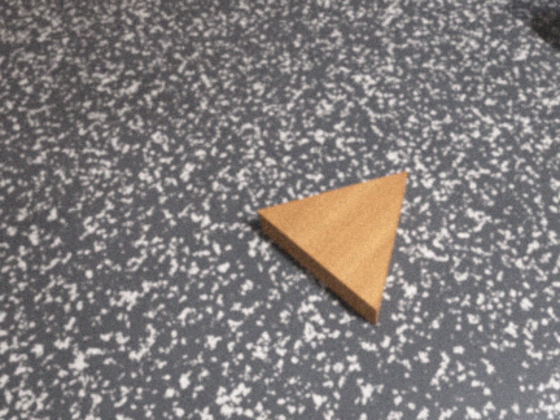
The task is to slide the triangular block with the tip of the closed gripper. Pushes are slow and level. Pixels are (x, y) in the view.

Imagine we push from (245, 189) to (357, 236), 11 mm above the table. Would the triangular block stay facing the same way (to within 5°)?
No.
